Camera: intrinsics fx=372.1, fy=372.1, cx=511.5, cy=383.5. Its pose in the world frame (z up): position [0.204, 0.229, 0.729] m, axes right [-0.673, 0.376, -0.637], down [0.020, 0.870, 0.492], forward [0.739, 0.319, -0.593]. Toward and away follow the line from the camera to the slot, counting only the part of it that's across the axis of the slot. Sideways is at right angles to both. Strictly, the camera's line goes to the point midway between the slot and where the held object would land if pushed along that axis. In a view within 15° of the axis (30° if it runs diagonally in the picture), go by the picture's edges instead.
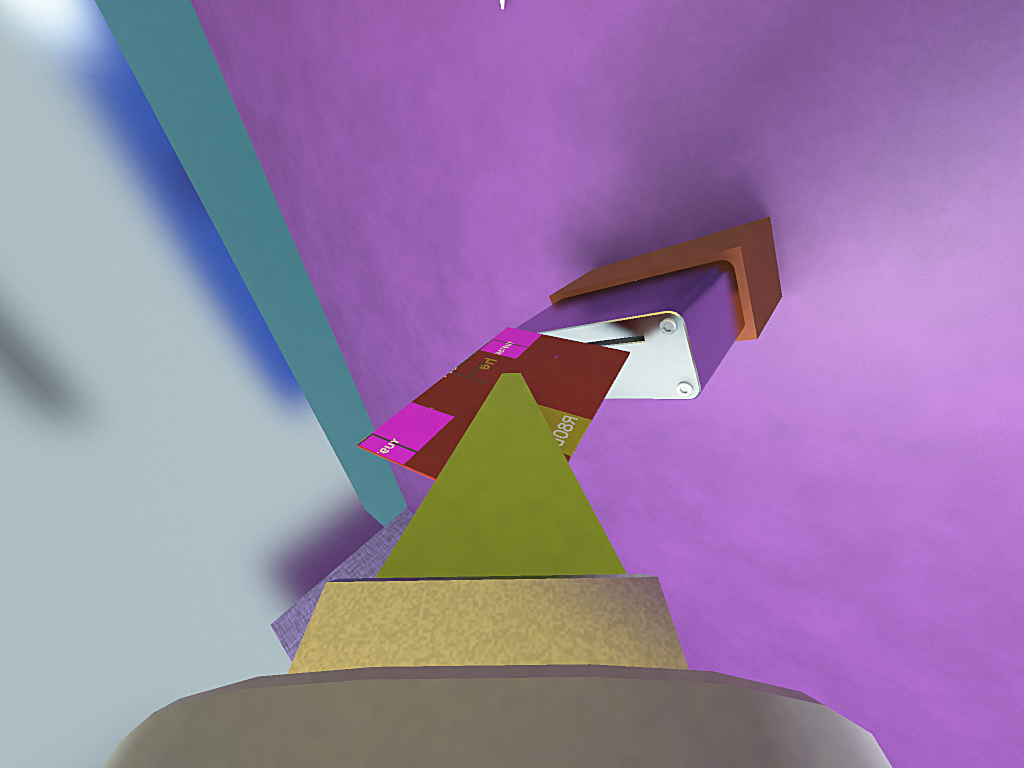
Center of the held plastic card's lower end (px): (564, 339)
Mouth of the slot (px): (585, 345)
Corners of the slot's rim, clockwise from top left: (539, 349), (641, 336), (643, 341), (540, 352)
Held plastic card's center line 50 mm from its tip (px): (505, 402)
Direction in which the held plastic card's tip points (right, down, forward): [0.48, -0.49, 0.73]
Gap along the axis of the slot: 11.5 mm
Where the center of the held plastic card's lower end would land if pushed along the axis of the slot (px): (579, 328)
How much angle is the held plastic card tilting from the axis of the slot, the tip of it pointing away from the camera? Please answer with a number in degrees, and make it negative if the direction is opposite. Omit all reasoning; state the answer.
10.6
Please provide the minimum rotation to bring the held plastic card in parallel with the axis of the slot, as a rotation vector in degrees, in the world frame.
[1, 12, 0]
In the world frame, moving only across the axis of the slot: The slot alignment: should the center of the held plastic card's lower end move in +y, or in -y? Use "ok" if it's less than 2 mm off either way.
+y
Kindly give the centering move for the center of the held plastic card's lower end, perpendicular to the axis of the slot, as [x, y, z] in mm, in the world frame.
[0.2, 8.4, 0.0]
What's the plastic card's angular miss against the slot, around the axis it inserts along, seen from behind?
24.1 degrees clockwise
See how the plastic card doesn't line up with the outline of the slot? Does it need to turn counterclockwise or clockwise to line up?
counterclockwise
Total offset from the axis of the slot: 8.4 mm
